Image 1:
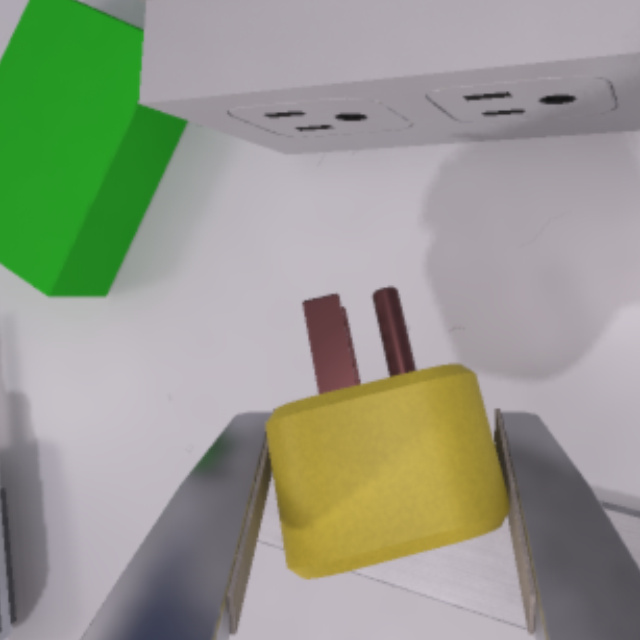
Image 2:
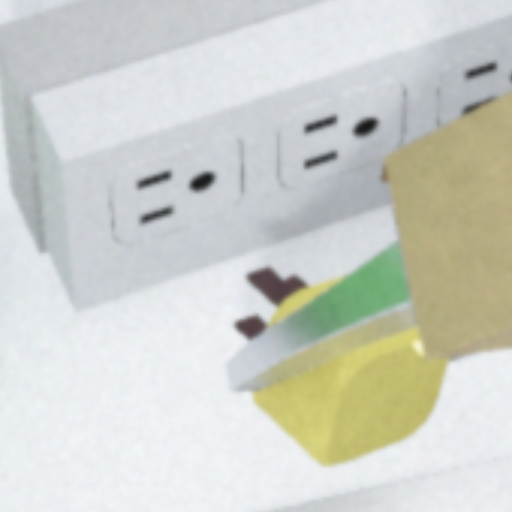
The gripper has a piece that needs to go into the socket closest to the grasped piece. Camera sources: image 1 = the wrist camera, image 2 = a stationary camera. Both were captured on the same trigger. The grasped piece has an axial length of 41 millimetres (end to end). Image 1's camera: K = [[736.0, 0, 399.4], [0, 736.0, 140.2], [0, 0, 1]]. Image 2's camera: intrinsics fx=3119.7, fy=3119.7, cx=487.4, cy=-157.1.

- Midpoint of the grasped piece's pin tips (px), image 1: (352, 297)
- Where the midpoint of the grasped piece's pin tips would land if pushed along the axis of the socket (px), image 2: (209, 173)
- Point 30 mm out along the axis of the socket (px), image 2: (228, 292)
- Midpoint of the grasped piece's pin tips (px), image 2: (268, 289)
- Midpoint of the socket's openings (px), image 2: (177, 190)
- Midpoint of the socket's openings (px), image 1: (323, 119)
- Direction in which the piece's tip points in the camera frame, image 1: [-0.23, -0.90, 0.38]
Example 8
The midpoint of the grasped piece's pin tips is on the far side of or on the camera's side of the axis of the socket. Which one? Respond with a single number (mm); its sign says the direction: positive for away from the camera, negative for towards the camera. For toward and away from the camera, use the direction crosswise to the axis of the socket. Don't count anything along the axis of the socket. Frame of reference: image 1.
-5.1
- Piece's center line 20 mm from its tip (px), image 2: (327, 342)
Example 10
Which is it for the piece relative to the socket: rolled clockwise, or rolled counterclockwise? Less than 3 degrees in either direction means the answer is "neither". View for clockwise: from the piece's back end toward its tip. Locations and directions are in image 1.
Clockwise
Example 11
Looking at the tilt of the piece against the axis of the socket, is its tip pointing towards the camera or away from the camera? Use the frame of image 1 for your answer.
Away
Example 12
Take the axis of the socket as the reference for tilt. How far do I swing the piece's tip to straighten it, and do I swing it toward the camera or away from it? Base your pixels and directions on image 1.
13°, toward the camera
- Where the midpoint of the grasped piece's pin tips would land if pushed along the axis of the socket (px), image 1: (354, 114)
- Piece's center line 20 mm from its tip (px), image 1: (376, 412)
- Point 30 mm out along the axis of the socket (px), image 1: (320, 275)
